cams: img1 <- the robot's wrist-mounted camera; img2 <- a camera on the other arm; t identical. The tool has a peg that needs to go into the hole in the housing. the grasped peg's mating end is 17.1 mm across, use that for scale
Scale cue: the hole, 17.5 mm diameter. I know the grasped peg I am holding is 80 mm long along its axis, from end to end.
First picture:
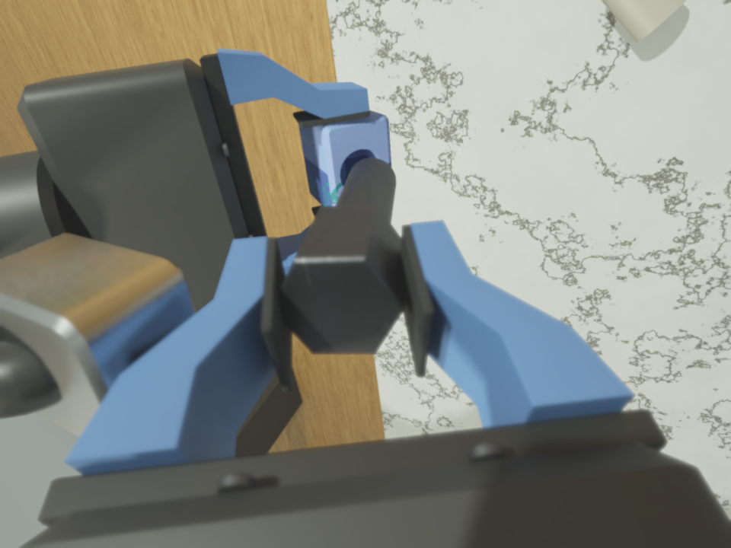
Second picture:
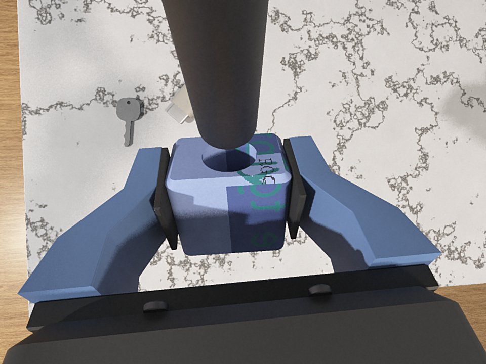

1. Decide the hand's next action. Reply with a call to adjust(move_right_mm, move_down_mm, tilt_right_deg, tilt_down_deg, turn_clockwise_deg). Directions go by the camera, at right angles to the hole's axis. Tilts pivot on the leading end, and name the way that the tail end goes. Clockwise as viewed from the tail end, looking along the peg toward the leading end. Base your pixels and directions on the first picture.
adjust(0.0, 0.0, 29, -3, 0)
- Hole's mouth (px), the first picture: [361, 172]
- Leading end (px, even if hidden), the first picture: [372, 179]
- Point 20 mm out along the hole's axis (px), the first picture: [384, 187]
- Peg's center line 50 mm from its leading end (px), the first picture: [355, 242]
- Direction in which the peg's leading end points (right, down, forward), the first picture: [0.11, -0.51, 0.85]
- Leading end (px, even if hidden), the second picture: [227, 126]
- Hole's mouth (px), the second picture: [229, 154]
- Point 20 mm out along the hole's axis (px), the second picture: [225, 94]
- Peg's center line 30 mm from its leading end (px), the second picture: [220, 46]
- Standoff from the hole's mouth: 10.2 mm
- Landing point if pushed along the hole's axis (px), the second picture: [229, 154]
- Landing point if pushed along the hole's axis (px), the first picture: [361, 172]

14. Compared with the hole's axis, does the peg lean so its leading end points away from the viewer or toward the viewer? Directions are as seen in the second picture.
Away

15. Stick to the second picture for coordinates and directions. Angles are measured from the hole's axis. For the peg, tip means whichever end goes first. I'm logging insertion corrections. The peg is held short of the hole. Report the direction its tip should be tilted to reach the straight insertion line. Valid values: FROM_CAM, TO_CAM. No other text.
TO_CAM

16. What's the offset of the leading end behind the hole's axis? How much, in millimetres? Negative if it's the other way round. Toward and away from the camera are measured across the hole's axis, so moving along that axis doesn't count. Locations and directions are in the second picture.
0.0
